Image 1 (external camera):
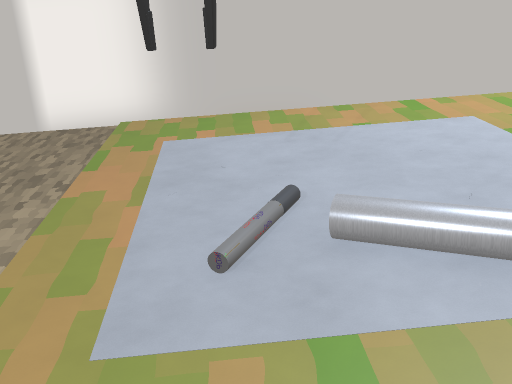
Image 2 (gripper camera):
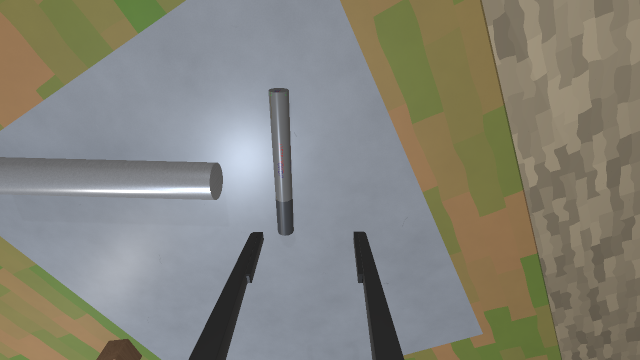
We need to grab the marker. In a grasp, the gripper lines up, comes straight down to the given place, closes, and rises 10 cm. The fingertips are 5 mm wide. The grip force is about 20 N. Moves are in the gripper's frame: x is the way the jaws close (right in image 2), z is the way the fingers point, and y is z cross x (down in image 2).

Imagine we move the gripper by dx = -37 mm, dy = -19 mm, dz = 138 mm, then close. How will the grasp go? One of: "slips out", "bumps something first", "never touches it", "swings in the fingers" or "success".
success

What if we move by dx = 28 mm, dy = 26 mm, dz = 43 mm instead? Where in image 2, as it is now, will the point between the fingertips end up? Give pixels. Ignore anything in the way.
(359, 222)

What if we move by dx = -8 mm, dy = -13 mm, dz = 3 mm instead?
(288, 207)

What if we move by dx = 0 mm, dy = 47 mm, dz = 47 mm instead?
(315, 245)

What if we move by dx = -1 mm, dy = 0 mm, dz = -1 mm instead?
(306, 236)
